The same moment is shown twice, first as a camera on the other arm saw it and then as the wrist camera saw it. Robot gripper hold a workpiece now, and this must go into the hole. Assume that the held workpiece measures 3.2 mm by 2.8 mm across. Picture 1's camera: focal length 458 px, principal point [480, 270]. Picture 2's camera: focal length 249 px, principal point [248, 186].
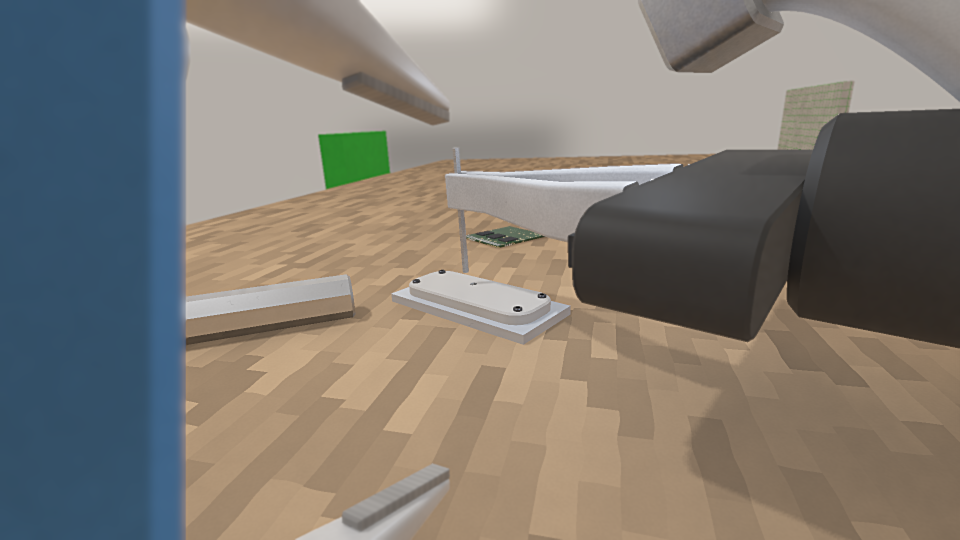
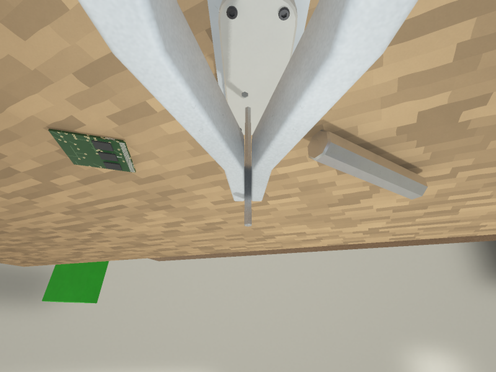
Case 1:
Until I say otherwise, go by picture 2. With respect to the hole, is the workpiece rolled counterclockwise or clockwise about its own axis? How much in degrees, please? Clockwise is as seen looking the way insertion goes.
Can't tell exactly from this view: probably between 38° clockwise and 7° counterclockwise. I'd look again from closer, or from another side.
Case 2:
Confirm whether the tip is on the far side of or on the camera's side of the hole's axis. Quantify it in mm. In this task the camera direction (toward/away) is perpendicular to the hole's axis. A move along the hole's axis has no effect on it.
far side, 2.8 mm
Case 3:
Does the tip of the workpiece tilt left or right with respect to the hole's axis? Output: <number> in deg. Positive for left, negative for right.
2
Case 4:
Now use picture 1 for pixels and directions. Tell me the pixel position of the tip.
[465, 272]
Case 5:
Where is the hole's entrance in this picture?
[473, 283]
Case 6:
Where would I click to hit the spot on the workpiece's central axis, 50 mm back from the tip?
[457, 169]
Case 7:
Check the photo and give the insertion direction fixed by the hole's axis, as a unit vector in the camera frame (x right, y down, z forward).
[0.04, 0.95, 0.31]
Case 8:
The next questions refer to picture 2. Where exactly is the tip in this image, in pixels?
[248, 108]
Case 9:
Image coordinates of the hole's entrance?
[244, 94]
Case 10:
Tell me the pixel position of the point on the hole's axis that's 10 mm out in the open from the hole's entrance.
[243, 110]
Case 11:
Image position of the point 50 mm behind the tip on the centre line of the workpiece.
[248, 201]
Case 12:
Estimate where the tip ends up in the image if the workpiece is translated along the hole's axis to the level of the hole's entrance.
[248, 99]
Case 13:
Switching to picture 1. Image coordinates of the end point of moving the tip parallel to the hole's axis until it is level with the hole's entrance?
[466, 283]
